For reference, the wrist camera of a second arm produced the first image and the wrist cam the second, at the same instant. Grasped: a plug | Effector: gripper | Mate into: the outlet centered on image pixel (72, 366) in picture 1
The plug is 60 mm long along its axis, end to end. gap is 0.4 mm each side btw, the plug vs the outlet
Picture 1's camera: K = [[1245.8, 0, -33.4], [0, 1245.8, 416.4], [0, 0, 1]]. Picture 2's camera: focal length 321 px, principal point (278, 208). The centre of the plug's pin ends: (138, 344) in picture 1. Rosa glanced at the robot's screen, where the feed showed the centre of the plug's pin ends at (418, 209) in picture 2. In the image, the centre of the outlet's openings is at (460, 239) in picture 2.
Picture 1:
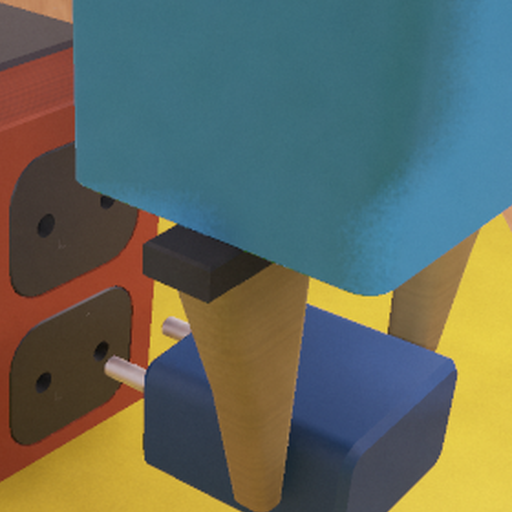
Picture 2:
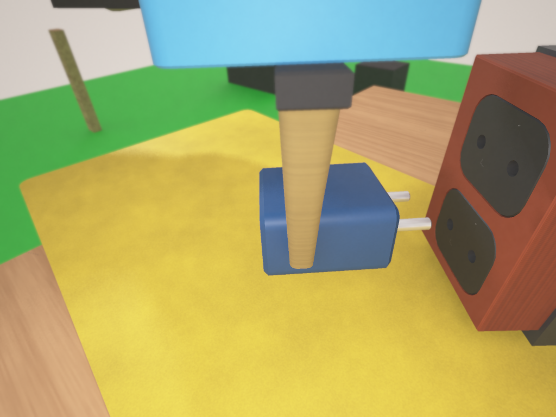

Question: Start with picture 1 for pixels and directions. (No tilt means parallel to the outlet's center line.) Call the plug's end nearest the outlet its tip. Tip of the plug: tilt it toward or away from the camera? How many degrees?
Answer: Away, 2°
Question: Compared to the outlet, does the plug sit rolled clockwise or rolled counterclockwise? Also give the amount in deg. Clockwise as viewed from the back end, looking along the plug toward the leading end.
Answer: 4 degrees counterclockwise
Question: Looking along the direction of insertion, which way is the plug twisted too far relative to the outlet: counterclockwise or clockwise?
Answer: counterclockwise
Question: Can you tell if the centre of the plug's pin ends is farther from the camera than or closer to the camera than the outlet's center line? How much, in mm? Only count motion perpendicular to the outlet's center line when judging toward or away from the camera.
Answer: 10.8 mm closer
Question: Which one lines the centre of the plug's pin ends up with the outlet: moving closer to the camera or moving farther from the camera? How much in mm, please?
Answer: 10.8 mm farther
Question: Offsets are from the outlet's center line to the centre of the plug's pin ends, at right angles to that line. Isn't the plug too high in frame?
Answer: Yes
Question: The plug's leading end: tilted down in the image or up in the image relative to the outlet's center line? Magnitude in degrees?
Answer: 2 degrees down
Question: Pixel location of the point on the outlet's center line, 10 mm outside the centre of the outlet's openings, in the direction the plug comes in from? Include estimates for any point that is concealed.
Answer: (105, 383)
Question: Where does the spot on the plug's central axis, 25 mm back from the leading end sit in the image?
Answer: (238, 389)
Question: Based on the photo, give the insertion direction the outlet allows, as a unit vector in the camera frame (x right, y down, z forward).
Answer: [-0.68, -0.41, 0.61]
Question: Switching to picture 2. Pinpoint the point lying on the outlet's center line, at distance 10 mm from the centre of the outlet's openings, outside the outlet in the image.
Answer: (435, 240)
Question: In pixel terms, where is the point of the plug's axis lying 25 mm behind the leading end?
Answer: (353, 212)
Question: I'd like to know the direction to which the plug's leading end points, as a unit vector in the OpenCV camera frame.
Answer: [1.00, -0.06, 0.02]
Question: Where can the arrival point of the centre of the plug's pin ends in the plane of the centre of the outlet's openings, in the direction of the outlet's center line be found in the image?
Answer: (470, 207)
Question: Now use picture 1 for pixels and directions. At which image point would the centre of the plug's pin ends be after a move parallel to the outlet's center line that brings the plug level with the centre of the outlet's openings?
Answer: (69, 311)
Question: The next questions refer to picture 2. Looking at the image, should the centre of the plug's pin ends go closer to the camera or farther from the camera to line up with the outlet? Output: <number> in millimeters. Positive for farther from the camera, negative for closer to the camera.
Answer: 8.7
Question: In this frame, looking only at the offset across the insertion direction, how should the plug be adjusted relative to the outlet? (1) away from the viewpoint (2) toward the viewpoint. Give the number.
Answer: 1
